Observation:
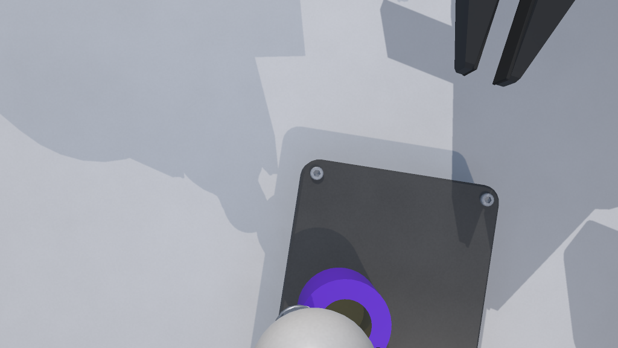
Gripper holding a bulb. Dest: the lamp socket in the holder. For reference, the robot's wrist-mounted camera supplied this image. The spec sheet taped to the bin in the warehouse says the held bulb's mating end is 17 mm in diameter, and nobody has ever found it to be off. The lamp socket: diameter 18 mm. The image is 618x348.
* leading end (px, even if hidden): (298, 330)
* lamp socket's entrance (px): (345, 326)
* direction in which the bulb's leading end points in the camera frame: [-0.13, 0.01, 0.99]
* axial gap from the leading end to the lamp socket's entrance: 6.9 mm
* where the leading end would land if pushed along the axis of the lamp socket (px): (298, 323)
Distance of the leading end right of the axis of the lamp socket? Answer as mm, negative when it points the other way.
-15.2
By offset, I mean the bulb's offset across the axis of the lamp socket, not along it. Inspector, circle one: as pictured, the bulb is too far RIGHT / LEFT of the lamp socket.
Left
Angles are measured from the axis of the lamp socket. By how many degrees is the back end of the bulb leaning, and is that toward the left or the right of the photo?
5°, toward the right.
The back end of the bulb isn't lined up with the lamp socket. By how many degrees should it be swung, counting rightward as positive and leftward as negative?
-5°
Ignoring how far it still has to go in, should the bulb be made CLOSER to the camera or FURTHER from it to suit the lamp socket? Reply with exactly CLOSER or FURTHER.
FURTHER
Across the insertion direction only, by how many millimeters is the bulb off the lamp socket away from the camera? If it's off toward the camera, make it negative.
-4.6 mm
